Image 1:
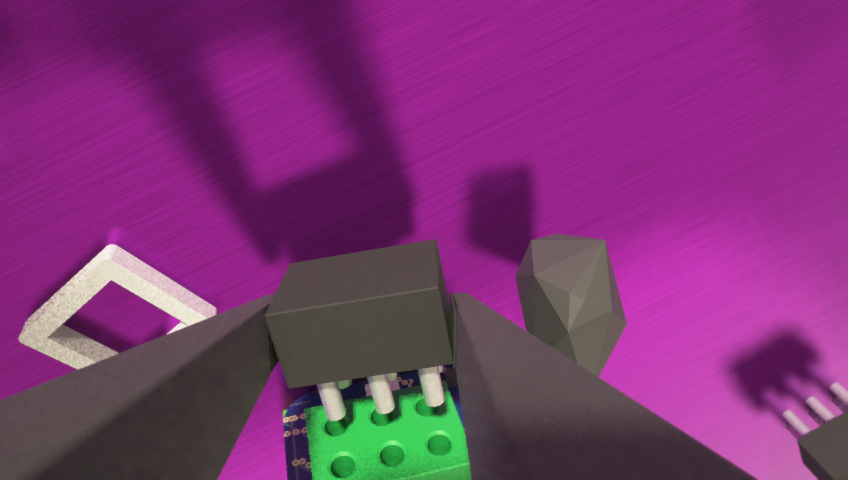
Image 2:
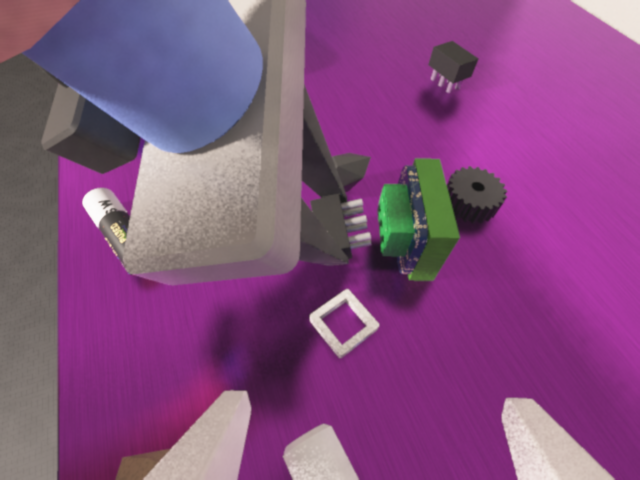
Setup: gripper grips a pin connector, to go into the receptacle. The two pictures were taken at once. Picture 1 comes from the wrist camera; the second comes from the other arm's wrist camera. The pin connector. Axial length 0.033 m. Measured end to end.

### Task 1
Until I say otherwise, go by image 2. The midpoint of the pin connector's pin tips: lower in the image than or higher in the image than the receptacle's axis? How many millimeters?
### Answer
Lower, 2 mm
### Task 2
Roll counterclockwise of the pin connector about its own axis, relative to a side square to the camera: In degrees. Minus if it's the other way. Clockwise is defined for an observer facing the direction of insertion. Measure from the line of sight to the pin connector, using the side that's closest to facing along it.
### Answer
21.4
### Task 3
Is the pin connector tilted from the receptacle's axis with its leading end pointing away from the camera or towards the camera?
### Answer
Towards
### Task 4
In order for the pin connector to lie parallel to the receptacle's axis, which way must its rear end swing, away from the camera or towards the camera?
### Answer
Towards
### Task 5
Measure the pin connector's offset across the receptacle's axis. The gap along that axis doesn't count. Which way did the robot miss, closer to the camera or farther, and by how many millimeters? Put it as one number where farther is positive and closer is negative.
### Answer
+5 mm
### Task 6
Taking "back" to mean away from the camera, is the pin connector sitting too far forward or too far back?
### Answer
too far back
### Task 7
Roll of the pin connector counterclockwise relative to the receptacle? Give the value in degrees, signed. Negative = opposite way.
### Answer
-14.3
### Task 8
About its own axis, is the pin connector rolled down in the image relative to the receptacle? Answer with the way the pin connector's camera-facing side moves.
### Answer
Yes
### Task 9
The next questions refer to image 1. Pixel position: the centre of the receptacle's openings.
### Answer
(386, 433)
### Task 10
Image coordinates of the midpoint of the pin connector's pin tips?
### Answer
(387, 391)
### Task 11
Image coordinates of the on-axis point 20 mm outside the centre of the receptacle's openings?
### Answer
(384, 378)
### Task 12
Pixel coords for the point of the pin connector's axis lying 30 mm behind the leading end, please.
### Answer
(359, 286)
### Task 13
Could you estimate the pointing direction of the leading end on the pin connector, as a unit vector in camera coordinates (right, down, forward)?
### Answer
[0.18, 0.90, 0.39]
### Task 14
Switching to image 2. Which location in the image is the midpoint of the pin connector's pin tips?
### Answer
(366, 222)
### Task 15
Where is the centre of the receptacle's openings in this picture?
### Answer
(382, 219)
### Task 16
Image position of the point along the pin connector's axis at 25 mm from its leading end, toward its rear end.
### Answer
(329, 230)
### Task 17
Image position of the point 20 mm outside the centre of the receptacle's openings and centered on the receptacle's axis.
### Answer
(352, 219)
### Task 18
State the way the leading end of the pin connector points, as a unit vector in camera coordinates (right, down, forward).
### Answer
[0.97, -0.21, -0.08]
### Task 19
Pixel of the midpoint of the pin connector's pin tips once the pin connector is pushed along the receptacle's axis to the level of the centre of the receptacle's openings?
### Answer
(381, 222)
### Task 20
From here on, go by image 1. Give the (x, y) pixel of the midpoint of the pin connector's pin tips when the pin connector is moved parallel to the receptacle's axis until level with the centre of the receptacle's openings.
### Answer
(388, 417)
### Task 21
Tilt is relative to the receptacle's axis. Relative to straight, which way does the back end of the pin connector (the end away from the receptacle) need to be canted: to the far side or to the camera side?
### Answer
Camera side
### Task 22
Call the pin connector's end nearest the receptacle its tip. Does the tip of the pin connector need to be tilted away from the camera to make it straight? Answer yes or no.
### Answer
yes
